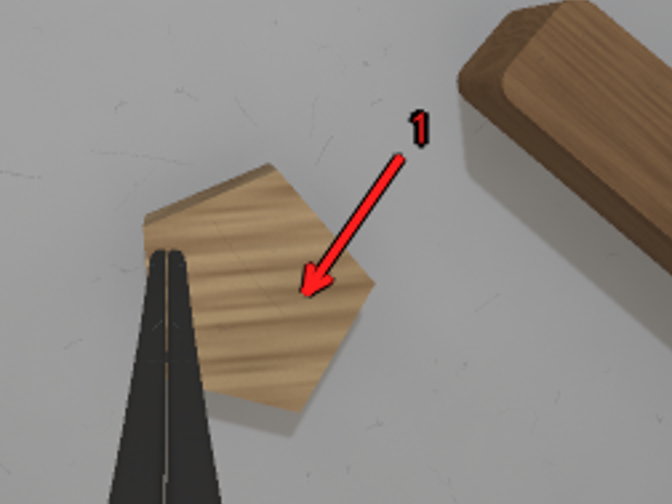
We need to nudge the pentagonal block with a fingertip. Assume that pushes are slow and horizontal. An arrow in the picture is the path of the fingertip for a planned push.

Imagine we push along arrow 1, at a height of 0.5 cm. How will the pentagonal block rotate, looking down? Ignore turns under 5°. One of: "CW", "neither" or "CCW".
CW
